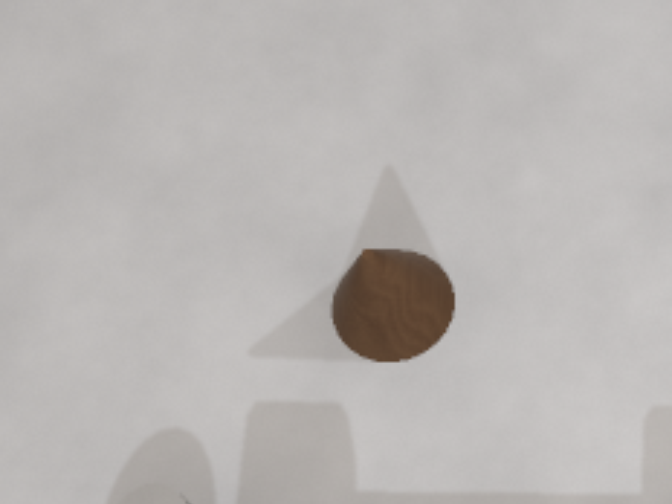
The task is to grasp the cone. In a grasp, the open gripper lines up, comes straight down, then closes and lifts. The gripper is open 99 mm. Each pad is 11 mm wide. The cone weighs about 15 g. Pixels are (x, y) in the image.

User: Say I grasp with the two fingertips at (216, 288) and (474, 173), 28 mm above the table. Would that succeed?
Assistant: No.
